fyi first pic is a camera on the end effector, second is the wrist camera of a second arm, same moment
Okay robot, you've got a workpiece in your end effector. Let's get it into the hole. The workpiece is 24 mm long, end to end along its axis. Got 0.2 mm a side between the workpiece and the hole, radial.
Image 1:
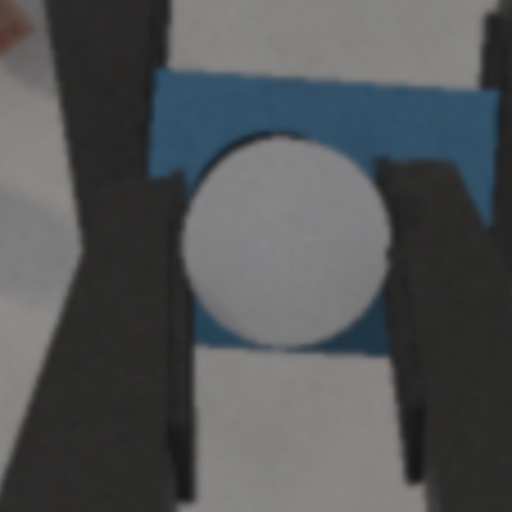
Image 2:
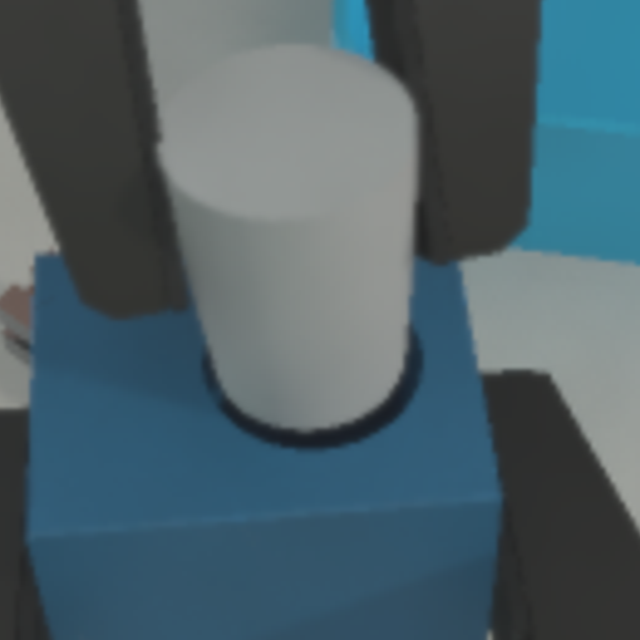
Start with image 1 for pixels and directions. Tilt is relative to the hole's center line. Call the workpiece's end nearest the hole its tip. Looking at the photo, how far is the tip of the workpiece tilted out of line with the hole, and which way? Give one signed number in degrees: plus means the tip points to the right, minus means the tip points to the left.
-2°
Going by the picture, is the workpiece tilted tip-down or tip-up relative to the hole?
tip-up
